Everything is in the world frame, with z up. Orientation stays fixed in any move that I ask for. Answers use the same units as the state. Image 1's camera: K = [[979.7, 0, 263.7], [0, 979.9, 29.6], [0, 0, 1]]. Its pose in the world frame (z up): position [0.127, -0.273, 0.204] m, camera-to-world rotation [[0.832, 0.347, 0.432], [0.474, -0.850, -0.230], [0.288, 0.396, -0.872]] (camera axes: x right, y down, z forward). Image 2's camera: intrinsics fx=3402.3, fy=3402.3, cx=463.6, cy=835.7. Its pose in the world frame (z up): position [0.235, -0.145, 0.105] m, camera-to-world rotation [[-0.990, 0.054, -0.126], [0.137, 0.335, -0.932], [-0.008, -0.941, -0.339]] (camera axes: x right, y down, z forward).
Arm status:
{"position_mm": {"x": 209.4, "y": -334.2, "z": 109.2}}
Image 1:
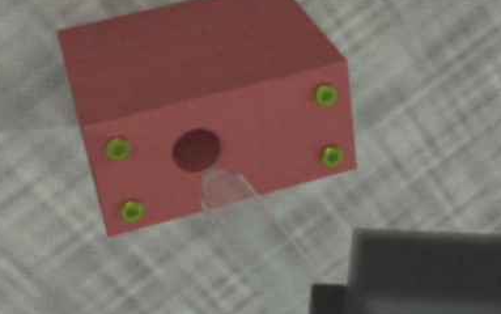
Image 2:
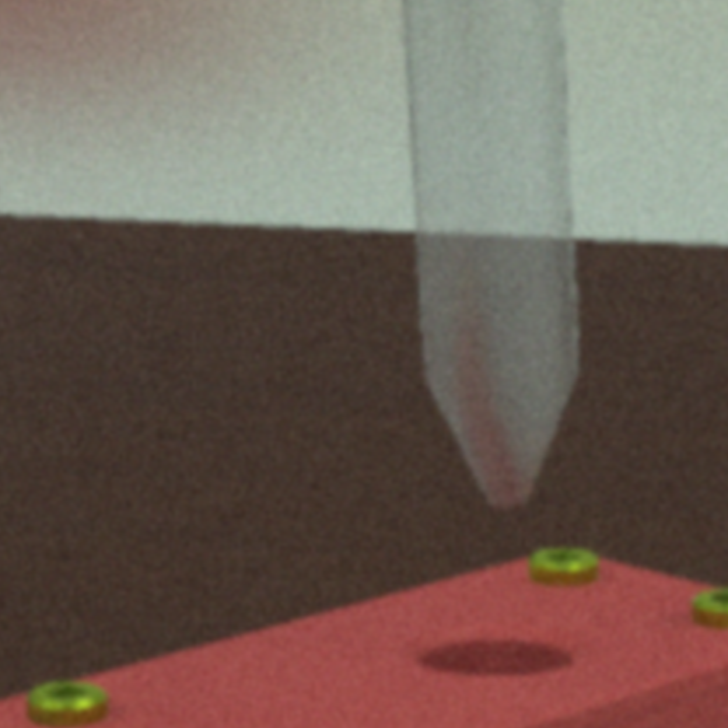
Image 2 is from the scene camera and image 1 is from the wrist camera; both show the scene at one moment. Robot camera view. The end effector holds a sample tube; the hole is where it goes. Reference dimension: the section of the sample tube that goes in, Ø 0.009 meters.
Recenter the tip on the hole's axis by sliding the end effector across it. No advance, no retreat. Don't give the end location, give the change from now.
{"x": 0.6, "y": -1.1, "z": 0.0}
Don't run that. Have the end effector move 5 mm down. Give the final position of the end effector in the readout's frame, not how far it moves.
{"x": 209.4, "y": -334.2, "z": 104.2}
